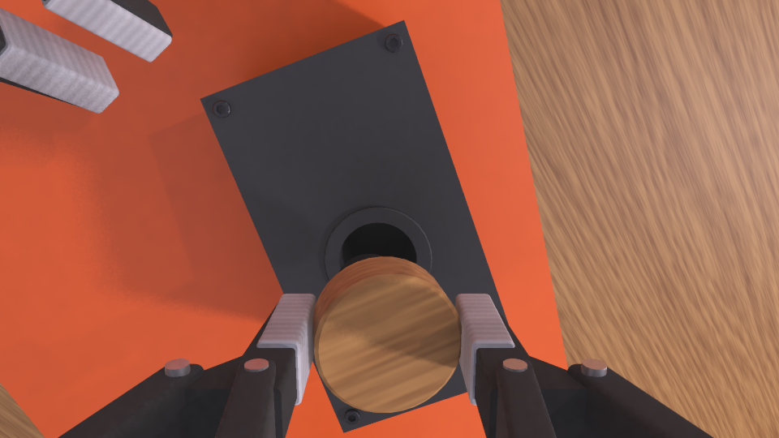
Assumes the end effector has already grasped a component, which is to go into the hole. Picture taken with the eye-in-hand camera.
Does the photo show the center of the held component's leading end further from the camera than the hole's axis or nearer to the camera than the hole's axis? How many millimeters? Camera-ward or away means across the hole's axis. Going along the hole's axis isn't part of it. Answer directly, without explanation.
3.6 mm further

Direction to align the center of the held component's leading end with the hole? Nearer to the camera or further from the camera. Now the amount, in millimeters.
3.6 mm nearer

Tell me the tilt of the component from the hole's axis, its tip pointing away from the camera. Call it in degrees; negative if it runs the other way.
0

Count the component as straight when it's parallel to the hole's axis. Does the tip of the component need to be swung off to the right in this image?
Yes.

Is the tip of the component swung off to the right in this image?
No.

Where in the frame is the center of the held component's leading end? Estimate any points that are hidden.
(368, 285)

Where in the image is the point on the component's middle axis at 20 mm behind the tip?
(377, 309)

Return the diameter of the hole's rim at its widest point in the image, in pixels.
78

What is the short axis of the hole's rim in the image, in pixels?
74

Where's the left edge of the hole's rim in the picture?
(339, 257)

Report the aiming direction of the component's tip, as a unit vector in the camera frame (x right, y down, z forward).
[-0.15, -0.23, 0.96]

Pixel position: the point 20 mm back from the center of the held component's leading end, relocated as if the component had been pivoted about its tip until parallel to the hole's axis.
(366, 309)

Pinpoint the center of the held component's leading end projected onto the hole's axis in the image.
(377, 275)
